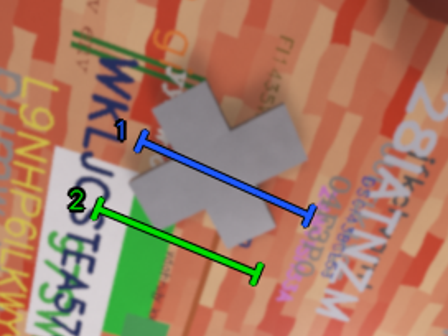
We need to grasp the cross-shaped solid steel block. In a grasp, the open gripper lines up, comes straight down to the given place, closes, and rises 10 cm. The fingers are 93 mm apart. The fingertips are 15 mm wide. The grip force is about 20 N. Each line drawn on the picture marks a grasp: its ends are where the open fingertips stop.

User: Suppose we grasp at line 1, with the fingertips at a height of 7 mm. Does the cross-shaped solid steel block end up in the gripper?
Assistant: Yes
